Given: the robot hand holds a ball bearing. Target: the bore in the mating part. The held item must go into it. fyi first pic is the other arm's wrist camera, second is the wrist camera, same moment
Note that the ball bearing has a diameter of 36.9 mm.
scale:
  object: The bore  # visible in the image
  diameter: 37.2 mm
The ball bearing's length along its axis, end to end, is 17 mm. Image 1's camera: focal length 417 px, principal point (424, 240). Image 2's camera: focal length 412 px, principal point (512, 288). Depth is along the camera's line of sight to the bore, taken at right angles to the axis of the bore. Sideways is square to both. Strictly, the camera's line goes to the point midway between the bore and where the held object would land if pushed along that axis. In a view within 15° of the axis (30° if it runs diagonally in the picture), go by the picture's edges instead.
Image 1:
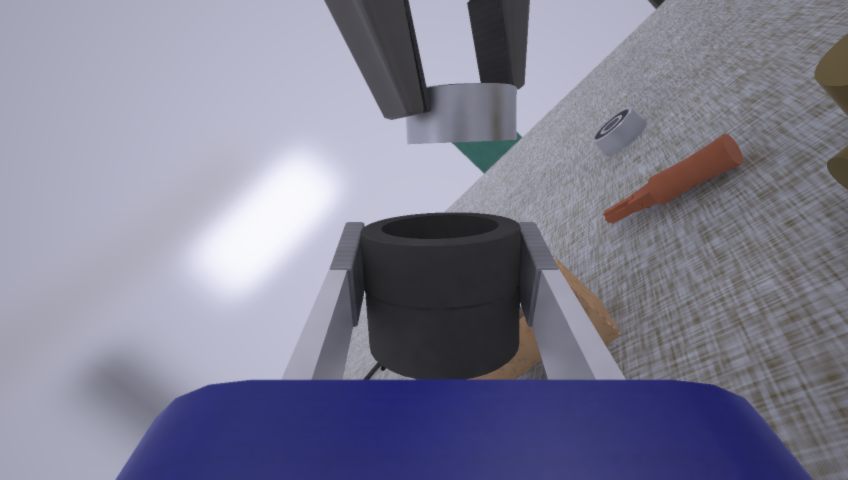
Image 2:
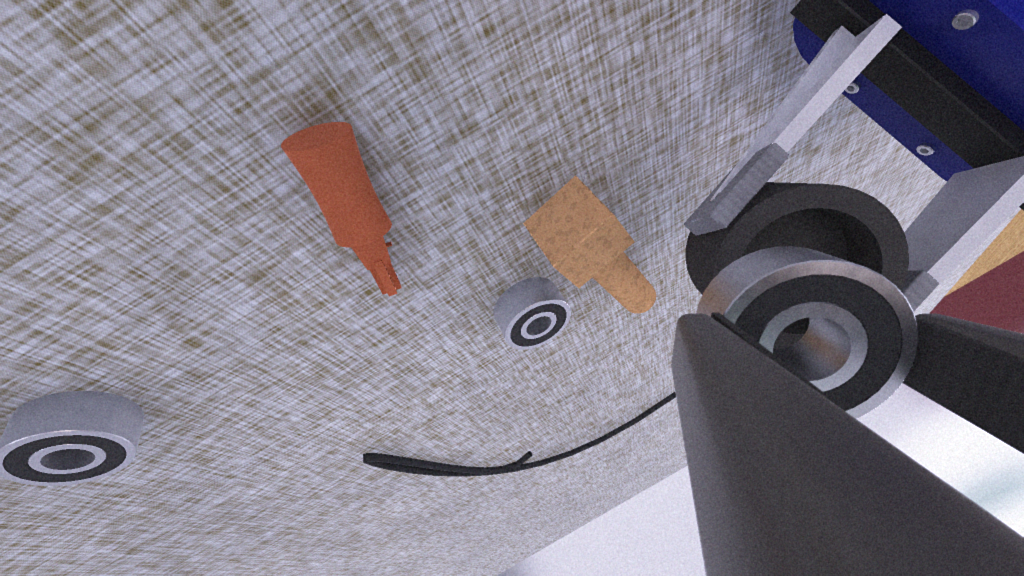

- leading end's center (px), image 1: (460, 142)
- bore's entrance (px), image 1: (439, 225)
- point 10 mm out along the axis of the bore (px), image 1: (438, 194)
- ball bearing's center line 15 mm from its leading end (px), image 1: (460, 95)
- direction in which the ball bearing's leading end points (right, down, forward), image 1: [0.04, 0.97, 0.23]
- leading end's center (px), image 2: (776, 322)
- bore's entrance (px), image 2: (807, 273)
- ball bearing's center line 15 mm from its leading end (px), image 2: (807, 346)
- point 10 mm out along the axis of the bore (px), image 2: (826, 282)
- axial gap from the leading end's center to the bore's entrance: 25 mm
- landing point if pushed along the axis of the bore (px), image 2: (740, 293)
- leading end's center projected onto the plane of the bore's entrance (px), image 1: (462, 215)
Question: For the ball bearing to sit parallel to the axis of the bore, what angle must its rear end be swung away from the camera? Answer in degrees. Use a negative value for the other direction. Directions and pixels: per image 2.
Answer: 0
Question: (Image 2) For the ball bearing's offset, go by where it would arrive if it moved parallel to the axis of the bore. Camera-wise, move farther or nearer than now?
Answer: Farther
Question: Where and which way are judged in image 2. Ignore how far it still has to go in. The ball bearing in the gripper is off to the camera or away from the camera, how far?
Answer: To the camera, 11 mm.
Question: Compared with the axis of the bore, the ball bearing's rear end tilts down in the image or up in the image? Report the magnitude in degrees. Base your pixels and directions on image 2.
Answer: 0°
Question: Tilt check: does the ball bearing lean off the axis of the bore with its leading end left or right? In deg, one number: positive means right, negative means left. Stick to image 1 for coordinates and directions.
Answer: 0
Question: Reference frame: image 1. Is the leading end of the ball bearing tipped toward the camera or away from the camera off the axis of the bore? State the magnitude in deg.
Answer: 0°
